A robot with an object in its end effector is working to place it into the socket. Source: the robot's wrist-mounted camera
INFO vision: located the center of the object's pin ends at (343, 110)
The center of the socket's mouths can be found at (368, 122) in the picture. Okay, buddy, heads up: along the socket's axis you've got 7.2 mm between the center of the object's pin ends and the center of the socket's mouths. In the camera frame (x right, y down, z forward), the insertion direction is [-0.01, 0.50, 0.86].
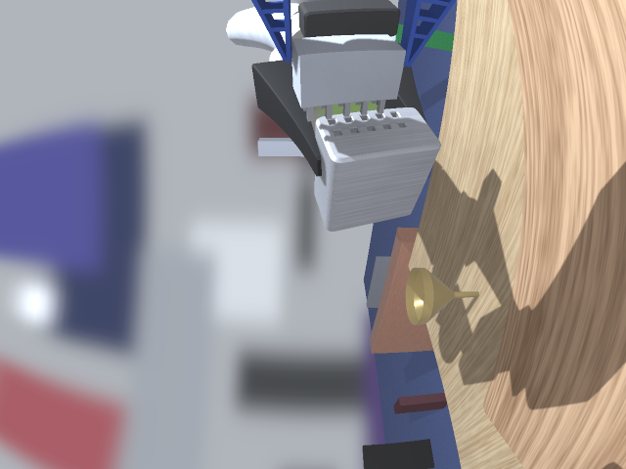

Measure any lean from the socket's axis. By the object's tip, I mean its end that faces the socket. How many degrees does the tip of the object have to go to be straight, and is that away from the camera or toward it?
1.8°, away from the camera

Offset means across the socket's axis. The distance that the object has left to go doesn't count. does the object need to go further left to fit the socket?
no

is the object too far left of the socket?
yes

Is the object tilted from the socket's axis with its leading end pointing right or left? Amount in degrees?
Right, 0.7°

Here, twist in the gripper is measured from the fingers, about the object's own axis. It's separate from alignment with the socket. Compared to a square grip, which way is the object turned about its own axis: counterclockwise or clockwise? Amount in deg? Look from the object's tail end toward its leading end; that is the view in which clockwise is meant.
Counterclockwise, 13.4°

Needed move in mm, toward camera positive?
-3 mm

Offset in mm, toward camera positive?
3 mm

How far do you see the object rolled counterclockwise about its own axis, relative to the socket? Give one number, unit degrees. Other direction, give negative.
-1.1

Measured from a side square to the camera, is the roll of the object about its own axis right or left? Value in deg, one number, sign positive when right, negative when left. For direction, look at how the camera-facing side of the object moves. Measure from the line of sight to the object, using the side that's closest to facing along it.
20.0

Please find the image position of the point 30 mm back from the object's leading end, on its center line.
(348, 49)

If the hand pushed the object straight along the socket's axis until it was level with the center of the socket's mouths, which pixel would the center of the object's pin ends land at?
(342, 122)

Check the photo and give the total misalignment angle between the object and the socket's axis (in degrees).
1.9°
